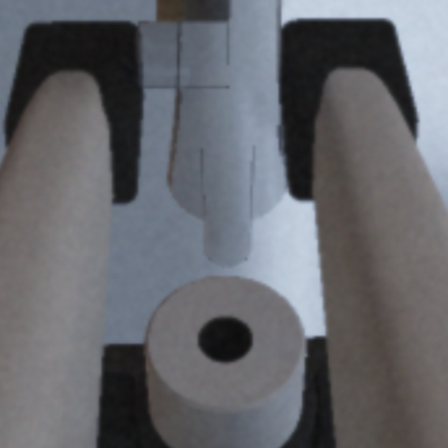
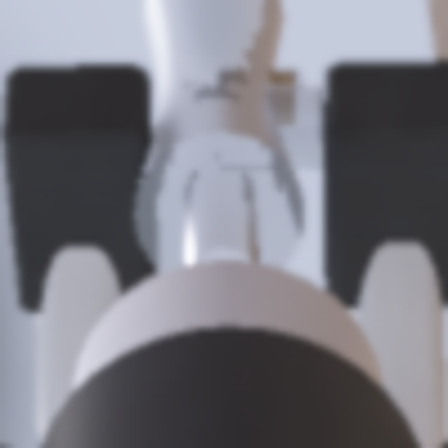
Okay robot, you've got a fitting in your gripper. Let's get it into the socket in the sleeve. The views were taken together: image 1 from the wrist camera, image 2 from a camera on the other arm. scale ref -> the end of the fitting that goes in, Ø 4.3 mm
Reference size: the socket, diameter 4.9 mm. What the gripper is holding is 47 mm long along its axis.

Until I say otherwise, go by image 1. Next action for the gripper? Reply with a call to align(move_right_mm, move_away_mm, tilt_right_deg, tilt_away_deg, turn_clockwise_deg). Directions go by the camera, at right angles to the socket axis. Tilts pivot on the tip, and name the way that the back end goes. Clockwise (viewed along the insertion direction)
align(-0.2, 0.0, 0, 0, 0)
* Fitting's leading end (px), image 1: (227, 248)
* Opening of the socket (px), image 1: (225, 339)
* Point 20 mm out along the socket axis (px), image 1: (224, 209)
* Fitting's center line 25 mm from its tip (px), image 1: (229, 46)
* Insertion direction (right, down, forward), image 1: [-0.01, 0.65, 0.76]
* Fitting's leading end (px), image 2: (222, 283)
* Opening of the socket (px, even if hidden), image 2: (228, 401)
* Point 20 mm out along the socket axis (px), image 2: (225, 243)
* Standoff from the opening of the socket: 14.6 mm
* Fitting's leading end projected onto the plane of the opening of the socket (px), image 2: (224, 401)
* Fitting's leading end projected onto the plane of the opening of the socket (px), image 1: (227, 339)
